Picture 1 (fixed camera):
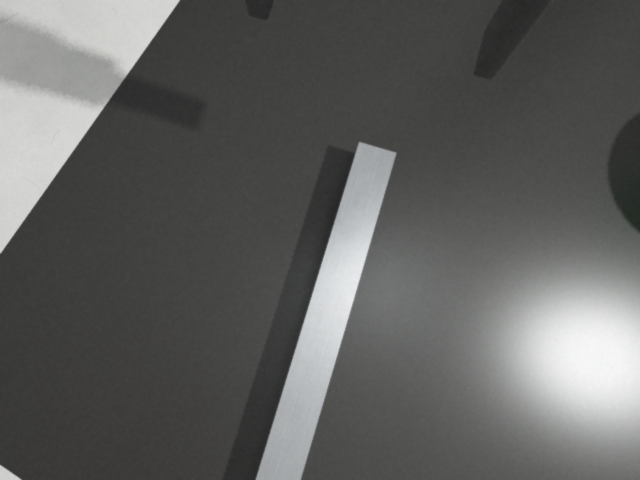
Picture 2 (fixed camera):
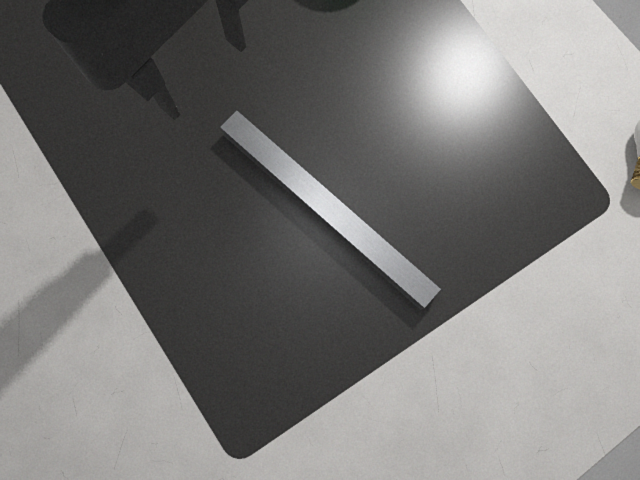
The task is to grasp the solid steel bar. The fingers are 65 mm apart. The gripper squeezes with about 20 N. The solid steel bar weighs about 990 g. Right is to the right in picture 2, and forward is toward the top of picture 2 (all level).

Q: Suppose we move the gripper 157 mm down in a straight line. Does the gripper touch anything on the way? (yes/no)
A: yes
